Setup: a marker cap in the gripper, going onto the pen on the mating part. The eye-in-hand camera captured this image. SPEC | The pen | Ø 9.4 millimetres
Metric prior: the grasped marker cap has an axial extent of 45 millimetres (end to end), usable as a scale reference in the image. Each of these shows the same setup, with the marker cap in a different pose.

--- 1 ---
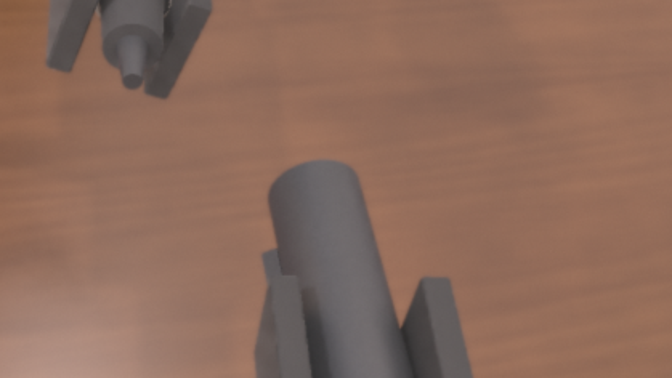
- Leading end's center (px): [313, 190]

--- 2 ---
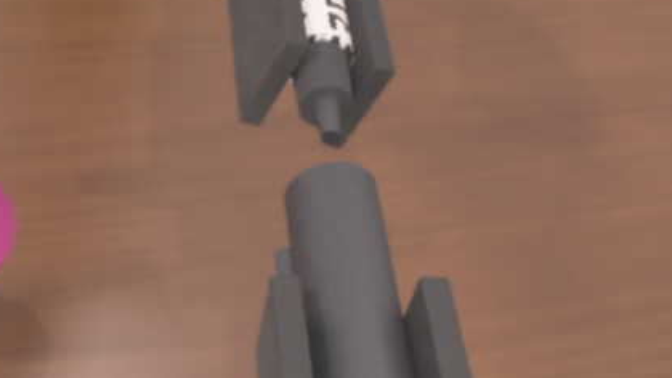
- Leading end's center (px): [330, 193]
